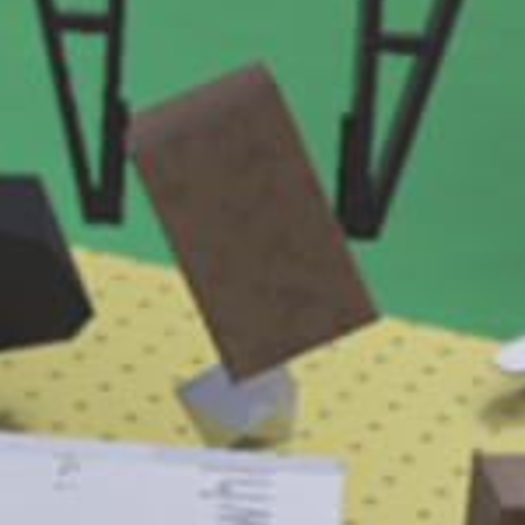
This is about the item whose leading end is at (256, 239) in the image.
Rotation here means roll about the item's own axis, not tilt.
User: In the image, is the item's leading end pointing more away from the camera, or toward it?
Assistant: Toward

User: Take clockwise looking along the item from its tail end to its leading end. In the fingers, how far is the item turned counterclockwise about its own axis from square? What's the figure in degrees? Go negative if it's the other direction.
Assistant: -27
